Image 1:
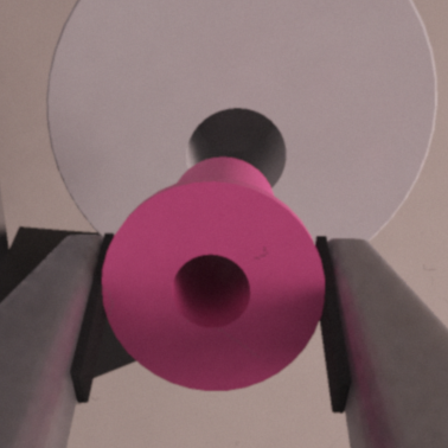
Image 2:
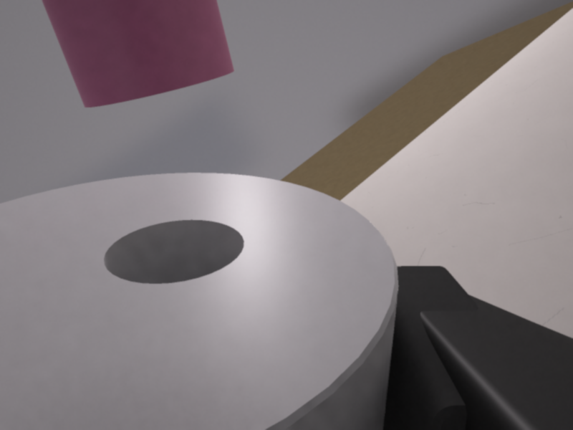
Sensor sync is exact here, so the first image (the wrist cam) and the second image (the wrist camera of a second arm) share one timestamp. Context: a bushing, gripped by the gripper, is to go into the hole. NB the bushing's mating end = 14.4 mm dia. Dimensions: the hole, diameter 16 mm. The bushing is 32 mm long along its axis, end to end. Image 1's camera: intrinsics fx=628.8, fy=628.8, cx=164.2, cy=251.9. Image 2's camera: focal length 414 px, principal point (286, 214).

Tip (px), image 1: (222, 210)
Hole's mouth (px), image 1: (235, 157)
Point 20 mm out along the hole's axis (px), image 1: (236, 206)
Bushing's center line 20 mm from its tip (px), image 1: (216, 251)
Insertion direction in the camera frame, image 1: [0.10, -0.46, 0.88]
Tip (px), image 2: (161, 87)
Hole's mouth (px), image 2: (176, 247)
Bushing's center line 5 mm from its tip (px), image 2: (144, 32)
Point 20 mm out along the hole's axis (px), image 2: (152, 68)
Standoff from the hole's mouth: 18.4 mm
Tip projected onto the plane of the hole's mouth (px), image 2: (182, 254)
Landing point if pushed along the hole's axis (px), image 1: (223, 164)

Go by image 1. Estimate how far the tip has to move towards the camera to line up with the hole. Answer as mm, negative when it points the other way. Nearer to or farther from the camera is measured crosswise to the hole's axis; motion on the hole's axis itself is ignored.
+1.2

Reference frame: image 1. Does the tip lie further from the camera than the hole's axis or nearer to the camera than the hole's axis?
Further

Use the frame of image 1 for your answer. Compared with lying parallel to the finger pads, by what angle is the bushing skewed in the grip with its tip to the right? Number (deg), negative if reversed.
+1

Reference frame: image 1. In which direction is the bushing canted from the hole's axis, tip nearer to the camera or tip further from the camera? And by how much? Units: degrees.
Further, 11 degrees

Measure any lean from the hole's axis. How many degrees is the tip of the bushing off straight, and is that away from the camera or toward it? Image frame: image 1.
11°, away from the camera
